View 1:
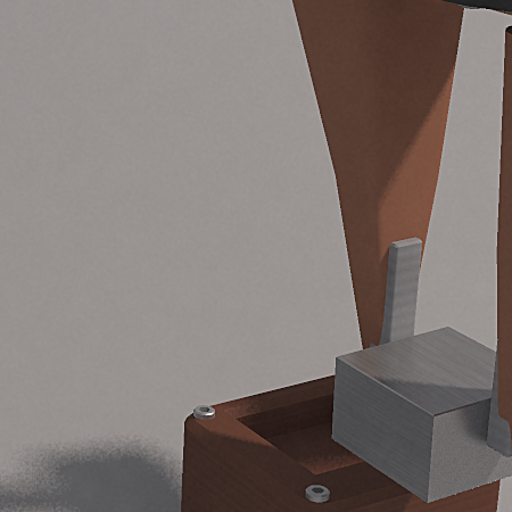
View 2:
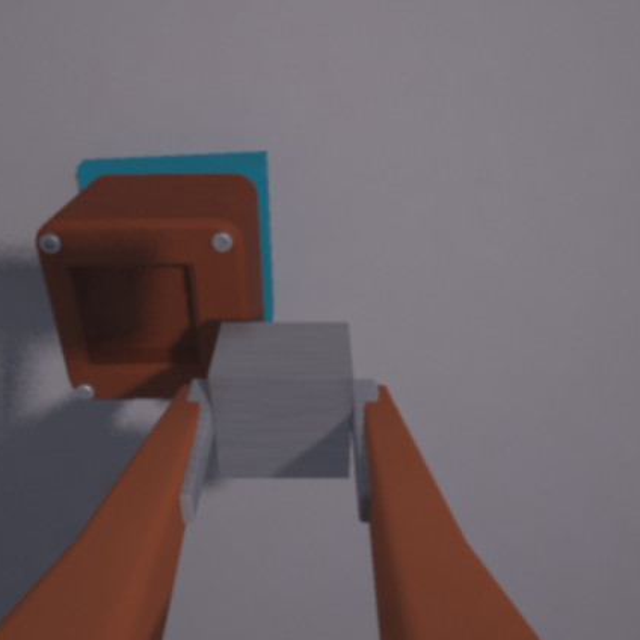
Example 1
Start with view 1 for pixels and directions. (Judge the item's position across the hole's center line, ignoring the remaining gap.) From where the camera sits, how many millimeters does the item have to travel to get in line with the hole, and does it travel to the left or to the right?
23.7 mm, to the left
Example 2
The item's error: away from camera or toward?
Toward the camera.
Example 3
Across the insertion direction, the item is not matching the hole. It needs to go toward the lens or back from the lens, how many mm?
Back from the lens, 35.5 mm.
